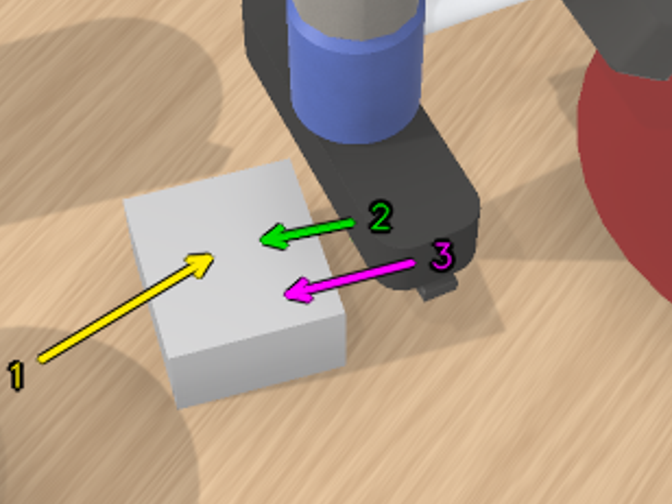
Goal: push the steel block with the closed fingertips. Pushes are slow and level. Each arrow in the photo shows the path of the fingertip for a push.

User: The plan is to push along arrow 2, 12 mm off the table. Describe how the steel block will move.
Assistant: It slides, and turns counterclockwise by about 15° (seen from above).
